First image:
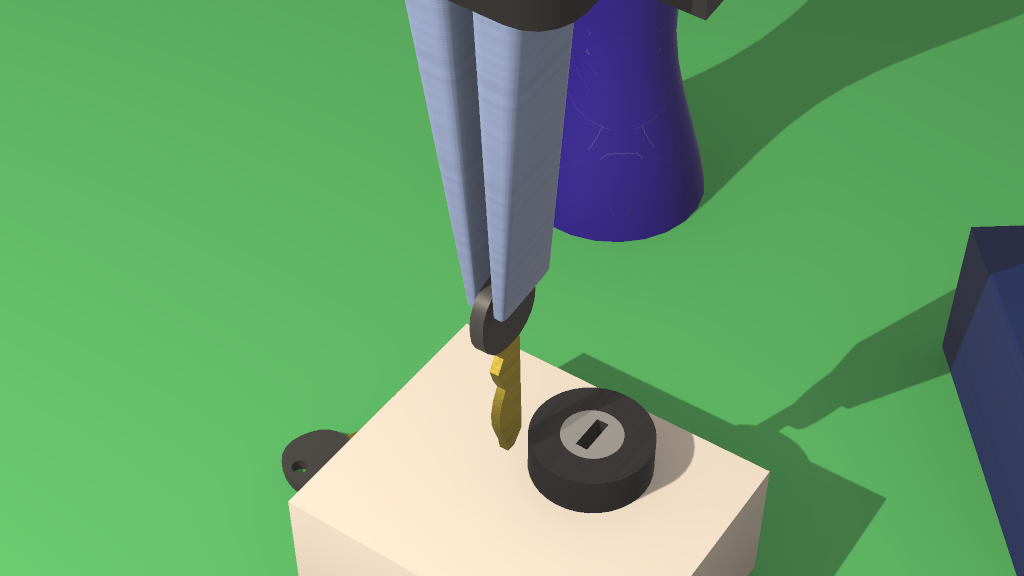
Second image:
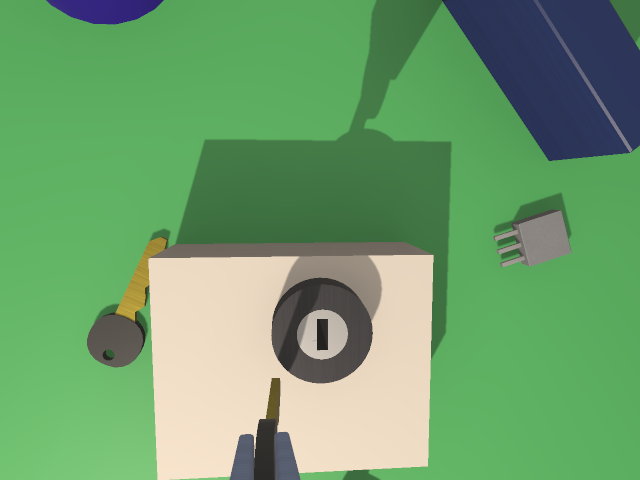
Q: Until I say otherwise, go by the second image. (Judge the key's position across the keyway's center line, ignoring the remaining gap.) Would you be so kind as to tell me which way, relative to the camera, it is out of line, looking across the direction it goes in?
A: Away from the camera
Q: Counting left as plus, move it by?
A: -13.8 mm
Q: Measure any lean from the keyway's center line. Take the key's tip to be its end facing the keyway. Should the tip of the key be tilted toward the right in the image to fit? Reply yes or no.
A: no
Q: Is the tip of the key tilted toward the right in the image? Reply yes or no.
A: yes
